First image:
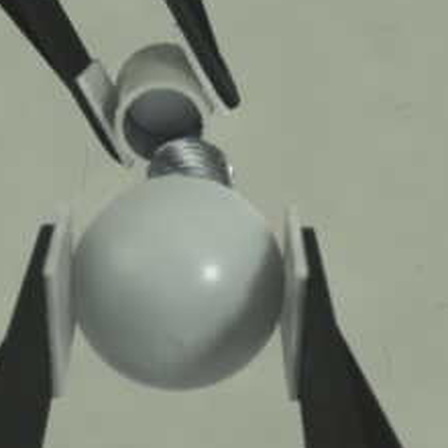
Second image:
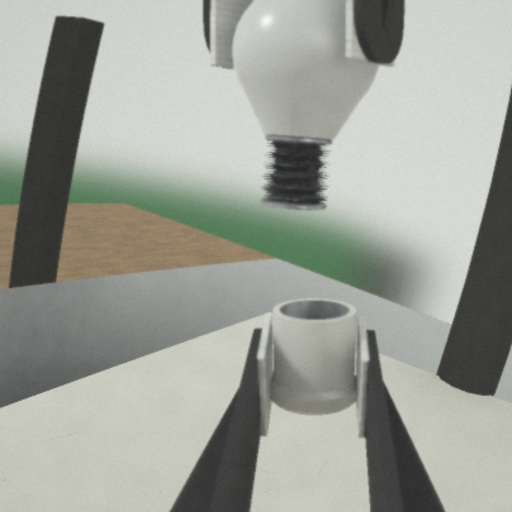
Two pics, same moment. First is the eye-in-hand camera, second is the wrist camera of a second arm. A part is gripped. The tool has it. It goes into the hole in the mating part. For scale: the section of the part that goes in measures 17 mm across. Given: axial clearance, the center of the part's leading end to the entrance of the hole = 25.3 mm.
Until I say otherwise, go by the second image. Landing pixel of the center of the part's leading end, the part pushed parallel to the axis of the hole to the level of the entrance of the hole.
(293, 305)

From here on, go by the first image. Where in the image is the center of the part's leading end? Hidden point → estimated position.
(190, 174)

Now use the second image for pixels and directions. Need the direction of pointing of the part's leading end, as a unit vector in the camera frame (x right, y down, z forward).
[-0.09, 0.95, 0.29]

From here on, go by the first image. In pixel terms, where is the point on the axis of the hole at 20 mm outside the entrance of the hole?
(159, 163)

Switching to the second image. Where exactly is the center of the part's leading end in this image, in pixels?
(293, 206)

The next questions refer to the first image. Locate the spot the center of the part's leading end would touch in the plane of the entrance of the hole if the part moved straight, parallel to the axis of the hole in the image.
(191, 126)

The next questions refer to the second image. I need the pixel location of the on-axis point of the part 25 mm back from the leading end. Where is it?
(301, 104)

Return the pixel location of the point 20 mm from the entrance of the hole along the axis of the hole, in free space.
(315, 229)

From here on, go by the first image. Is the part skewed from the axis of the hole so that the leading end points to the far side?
no

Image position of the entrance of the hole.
(162, 126)

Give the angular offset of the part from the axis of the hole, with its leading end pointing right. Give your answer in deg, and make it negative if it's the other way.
+2

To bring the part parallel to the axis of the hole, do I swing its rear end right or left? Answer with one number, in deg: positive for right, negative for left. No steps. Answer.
+2

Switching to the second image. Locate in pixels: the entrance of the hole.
(314, 309)

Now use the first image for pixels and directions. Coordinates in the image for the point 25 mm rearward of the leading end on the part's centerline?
(182, 242)

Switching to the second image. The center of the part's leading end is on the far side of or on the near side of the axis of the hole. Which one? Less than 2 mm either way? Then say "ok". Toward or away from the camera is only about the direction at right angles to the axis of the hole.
far side

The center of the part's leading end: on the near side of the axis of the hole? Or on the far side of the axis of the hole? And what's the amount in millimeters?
far side, 3 mm

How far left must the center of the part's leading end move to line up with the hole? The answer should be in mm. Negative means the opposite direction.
-5
